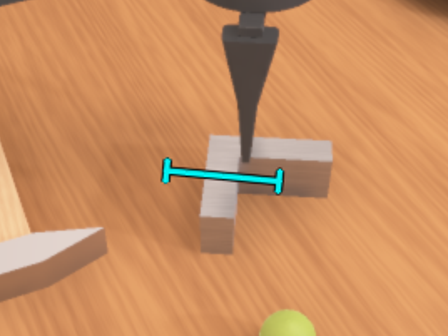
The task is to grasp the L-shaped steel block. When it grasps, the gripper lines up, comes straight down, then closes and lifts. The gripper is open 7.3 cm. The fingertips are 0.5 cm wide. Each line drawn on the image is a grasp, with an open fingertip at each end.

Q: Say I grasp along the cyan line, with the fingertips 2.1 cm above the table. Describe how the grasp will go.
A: It's held firmly, and lifts cleanly.
